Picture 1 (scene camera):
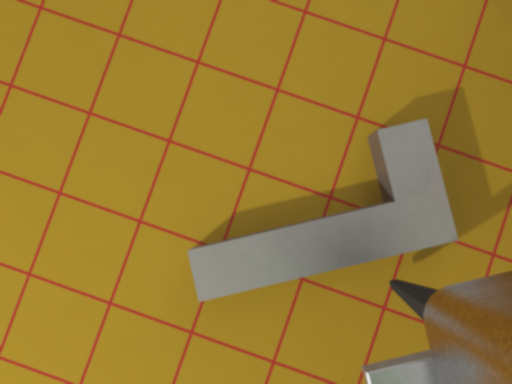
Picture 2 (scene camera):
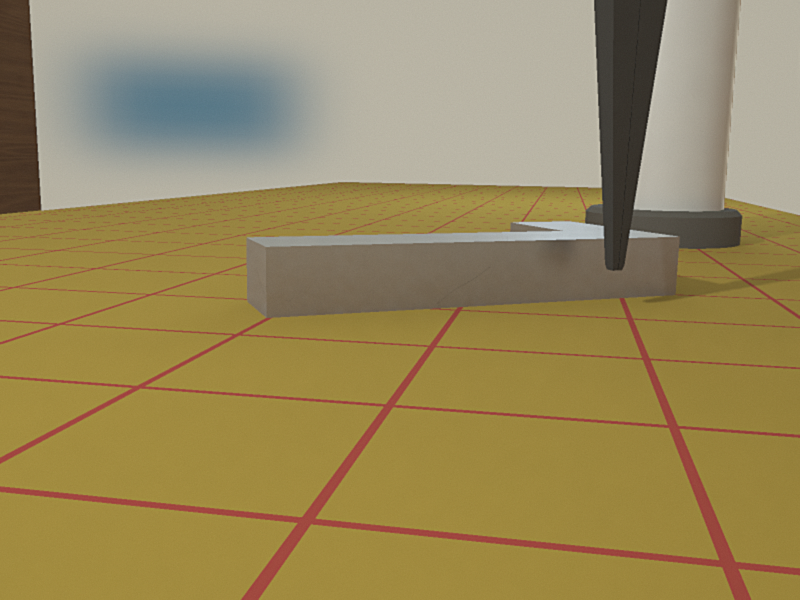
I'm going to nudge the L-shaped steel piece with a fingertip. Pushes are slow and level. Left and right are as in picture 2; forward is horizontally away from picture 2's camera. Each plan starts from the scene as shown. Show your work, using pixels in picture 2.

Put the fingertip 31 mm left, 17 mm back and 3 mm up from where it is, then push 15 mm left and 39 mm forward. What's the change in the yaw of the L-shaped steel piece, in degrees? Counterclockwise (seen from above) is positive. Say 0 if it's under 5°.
Center of mass: (496, 263)
Path: (526, 267) to (465, 252)
Looking along the push, its line passes 13 mm left of the center of mass.
Pushing on the left turns it clockwise.
Answer: -11

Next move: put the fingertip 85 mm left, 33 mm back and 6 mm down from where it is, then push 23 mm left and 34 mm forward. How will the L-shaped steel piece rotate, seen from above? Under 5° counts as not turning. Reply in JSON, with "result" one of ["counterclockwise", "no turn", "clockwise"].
Center of mass: (496, 263)
Path: (343, 303) to (280, 284)
Looking along the push, its line passes 75 mm left of the center of mass.
Pushing on the left turns it clockwise.
Answer: {"result": "clockwise"}

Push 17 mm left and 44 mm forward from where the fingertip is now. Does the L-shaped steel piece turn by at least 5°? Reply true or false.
Center of mass: (496, 263)
Path: (614, 269) to (538, 253)
Looking along the push, its line passes 22 mm right of the center of mass.
Pushing on the right turns it counterclockwise.
Answer: true

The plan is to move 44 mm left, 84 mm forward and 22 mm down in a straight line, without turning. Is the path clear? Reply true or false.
Path of the gripper's tip: (614, 269) to (456, 294)
Height above the table: 13 mm to -10 mm
After 15 mm, a finger hits the L-shaped steel piece at (589, 238).
Answer: false

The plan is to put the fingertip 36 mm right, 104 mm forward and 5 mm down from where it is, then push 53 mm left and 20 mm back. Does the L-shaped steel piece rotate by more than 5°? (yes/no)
Center of mass: (496, 263)
Path: (633, 251) to (520, 255)
Looking along the push, its line passes 46 mm right of the center of mass.
Pushing on the right turns it counterclockwise.
Answer: yes

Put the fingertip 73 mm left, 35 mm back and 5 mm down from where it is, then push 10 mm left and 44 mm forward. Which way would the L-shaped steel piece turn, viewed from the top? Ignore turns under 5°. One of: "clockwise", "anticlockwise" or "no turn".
Center of mass: (496, 263)
Path: (384, 298) to (356, 275)
Looking along the push, its line passes 51 mm left of the center of mass.
Pushing on the left turns it clockwise.
Answer: clockwise

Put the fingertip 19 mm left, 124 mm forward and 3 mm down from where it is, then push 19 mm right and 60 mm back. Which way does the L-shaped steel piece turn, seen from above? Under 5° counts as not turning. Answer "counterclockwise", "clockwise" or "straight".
Center of mass: (496, 263)
Path: (506, 241) to (573, 256)
Looking along the push, its line passes 45 mm left of the center of mass.
Pushing on the left turns it clockwise.
Answer: clockwise

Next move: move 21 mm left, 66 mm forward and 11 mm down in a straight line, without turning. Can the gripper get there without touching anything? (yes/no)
Path of the gripper's tip: (614, 269) to (519, 274)
Height above the table: 13 mm to 2 mm
After 15 mm, a finger hits the L-shaped steel piece at (588, 238).
Answer: no
